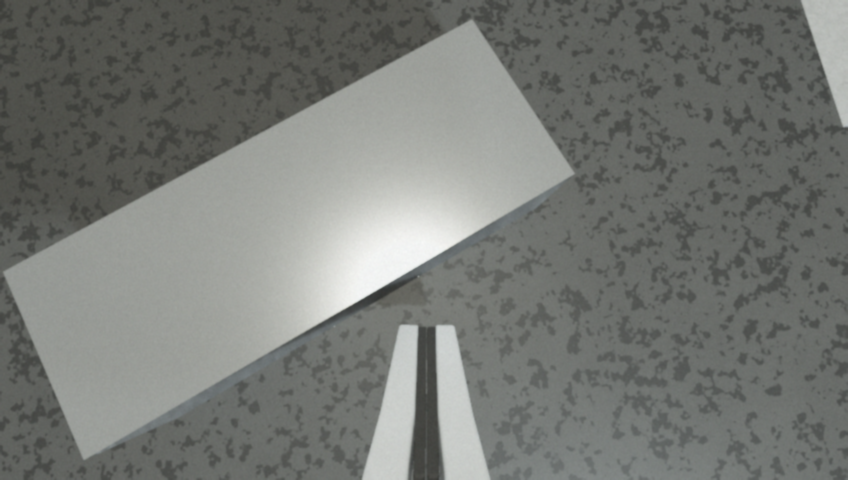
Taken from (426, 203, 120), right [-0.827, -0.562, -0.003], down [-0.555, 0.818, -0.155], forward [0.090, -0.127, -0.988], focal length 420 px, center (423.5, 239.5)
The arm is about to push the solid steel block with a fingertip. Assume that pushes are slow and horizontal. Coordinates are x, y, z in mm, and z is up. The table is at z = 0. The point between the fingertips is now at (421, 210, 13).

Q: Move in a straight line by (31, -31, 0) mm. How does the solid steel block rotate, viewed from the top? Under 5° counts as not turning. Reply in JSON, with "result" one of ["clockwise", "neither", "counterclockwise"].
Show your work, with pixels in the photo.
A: The push goes from (426, 340) to (395, 171).
In the photo, it goes mostly up.
The center of mass is at (313, 234).
The push's line passes right of the center of mass.
Pushing up, right of the center of mass, turns it counterclockwise.
Answer: {"result": "counterclockwise"}

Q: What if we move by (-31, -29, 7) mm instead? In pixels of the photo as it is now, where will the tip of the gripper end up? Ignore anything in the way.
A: (607, 314)

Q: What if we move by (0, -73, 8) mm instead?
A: (591, 94)

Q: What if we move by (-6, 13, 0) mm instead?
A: (417, 398)

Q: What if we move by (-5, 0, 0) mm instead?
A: (443, 352)

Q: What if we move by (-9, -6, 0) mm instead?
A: (470, 343)
